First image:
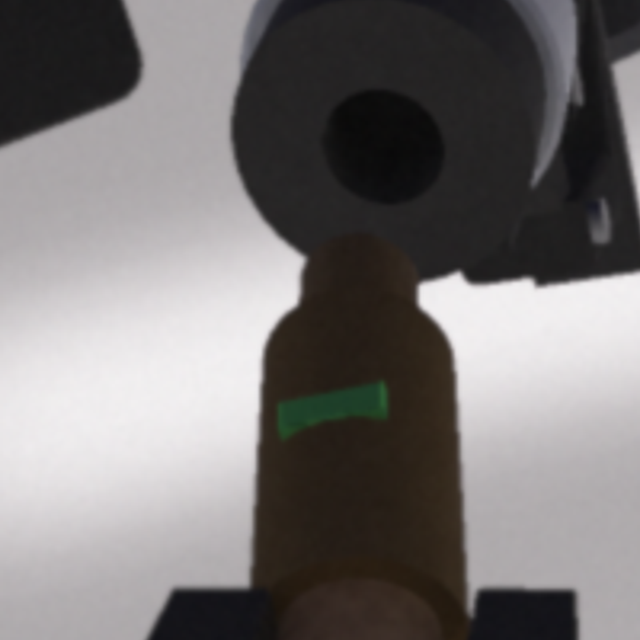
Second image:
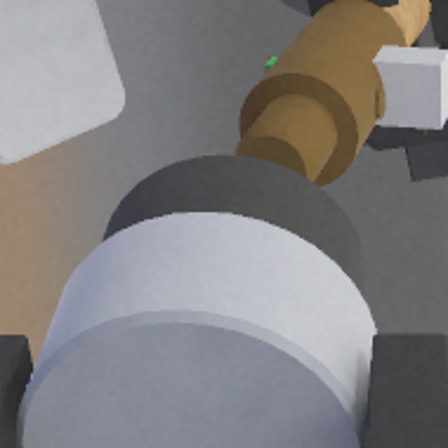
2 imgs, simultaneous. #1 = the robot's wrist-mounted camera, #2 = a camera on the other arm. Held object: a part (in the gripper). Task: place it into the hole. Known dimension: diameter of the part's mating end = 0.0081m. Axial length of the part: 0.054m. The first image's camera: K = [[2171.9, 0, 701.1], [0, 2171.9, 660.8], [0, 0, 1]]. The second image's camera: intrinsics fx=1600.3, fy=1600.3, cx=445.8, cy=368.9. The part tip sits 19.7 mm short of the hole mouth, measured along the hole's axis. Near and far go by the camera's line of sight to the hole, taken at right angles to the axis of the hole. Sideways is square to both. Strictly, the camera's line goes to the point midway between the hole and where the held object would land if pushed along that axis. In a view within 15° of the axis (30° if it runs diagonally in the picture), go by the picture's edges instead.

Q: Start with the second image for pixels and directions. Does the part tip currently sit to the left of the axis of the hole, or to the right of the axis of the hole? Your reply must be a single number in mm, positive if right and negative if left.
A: 1.2
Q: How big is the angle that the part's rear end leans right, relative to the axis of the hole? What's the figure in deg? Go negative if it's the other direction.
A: 11
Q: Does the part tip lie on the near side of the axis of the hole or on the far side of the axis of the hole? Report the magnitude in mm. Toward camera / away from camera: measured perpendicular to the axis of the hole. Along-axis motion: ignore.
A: far side, 0.5 mm
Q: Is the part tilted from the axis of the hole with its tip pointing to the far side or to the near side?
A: near side
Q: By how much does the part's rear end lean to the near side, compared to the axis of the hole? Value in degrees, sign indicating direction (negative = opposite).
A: -3
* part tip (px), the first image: (359, 276)
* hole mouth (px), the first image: (383, 147)
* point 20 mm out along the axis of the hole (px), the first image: (343, 266)
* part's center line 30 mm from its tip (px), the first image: (359, 572)
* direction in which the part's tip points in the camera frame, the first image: [-0.11, -0.70, 0.70]
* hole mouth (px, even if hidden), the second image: (235, 273)
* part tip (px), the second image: (270, 170)
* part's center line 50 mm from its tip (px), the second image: (381, 14)
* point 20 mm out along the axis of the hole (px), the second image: (259, 162)
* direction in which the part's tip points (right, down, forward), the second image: [-0.18, 0.49, -0.85]
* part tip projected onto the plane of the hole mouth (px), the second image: (248, 280)
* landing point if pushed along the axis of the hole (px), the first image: (396, 159)
